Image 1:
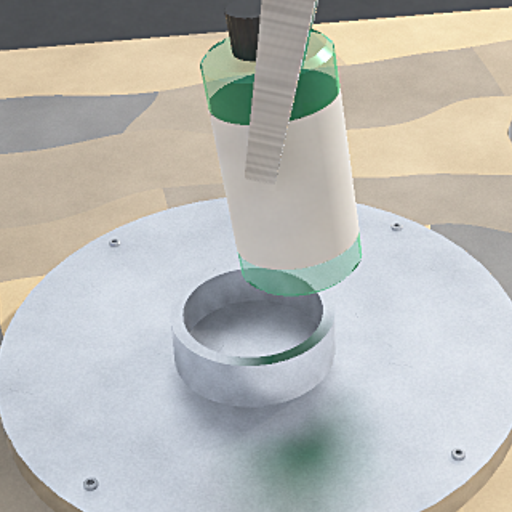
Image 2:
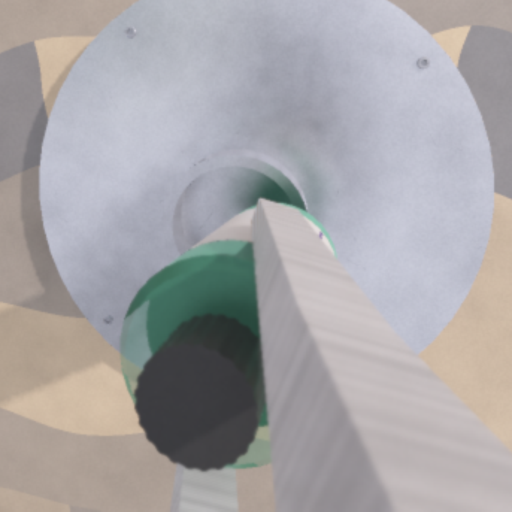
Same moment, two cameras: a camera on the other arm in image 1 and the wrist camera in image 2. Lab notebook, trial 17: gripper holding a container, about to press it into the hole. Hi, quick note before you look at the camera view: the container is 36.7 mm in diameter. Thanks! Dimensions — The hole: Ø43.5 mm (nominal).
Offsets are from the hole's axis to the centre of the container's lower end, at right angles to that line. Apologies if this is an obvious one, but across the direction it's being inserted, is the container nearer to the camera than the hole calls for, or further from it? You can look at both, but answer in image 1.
nearer
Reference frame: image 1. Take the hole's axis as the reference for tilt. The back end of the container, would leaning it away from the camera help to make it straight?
No
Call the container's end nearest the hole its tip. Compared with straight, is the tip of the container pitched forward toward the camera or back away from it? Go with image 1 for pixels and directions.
The tip is pitched forward toward the camera.
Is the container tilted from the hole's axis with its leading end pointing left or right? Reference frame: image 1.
right
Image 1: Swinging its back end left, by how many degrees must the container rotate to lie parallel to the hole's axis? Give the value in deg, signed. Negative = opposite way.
-7
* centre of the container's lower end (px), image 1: (302, 264)
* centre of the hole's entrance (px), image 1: (253, 310)
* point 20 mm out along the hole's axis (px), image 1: (251, 258)
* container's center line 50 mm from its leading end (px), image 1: (277, 114)
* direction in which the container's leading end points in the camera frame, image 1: [0.11, 0.86, 0.50]
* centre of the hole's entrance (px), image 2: (234, 228)
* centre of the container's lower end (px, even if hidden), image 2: (275, 261)
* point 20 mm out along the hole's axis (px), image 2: (226, 247)
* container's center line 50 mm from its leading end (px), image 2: (241, 323)
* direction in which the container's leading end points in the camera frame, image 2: [0.25, -0.06, 0.97]
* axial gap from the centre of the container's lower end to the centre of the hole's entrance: 18 mm
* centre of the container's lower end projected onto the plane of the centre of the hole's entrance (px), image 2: (277, 242)
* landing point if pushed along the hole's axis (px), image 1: (302, 312)
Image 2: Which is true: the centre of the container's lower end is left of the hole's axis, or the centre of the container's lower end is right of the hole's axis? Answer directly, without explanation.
right
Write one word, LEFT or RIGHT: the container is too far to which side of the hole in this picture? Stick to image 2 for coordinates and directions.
RIGHT
